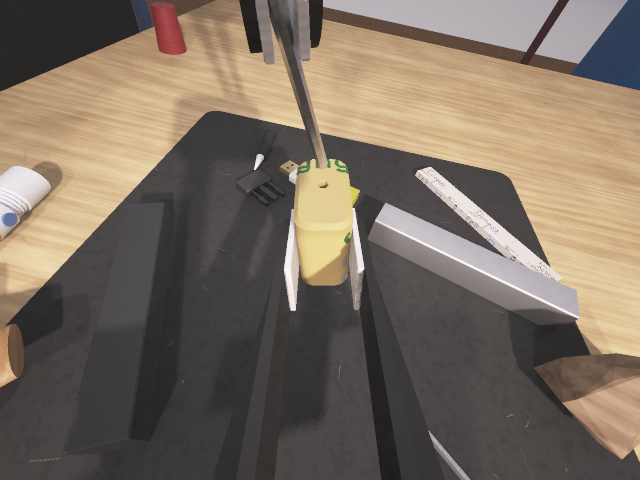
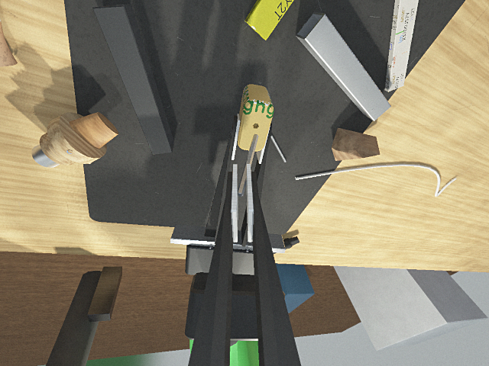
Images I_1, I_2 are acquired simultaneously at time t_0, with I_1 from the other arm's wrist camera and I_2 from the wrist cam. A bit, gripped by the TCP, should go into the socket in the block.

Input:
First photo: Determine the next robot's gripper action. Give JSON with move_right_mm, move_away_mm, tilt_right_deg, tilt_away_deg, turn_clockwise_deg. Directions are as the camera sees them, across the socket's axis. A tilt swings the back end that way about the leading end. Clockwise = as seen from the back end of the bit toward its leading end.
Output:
{"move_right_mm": 0.0, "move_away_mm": 2.1, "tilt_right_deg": 10, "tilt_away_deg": 13, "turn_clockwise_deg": 10}
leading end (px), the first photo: (322, 165)
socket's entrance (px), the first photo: (322, 184)
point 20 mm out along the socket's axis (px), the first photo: (322, 127)
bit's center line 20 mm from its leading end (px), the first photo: (306, 110)
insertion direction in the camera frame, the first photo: [0.03, 0.65, 0.76]
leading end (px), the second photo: (255, 135)
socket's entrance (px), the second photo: (255, 126)
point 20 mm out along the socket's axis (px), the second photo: (257, 142)
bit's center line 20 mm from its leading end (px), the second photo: (249, 159)
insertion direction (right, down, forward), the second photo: [-0.01, -0.62, 0.78]
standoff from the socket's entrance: 8.9 mm
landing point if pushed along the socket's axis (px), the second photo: (255, 129)
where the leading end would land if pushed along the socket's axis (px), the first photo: (323, 188)
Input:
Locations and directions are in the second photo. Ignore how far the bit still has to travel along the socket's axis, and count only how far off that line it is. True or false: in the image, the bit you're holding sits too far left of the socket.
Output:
True
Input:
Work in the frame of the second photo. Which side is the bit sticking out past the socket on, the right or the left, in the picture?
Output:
left
